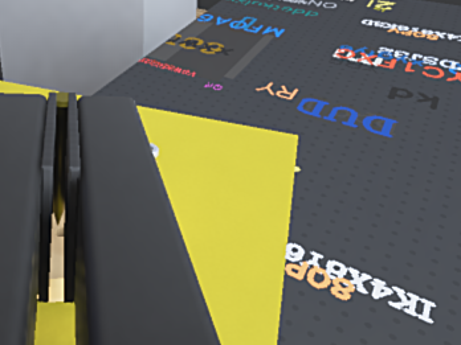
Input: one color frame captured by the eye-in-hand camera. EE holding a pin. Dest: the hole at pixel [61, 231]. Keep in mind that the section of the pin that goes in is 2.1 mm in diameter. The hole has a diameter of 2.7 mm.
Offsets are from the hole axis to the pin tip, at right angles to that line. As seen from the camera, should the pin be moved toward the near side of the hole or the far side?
far
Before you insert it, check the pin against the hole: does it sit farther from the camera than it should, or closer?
Closer
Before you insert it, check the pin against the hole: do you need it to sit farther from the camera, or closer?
Farther
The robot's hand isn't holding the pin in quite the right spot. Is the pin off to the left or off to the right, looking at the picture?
It's off to the left.
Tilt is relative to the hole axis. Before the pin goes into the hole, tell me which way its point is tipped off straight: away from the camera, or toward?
Toward
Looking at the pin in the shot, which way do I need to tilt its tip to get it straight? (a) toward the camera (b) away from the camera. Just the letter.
b
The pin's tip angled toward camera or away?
toward
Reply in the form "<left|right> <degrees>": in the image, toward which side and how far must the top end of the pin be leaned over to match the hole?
left 6
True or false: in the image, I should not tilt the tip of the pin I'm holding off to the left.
True
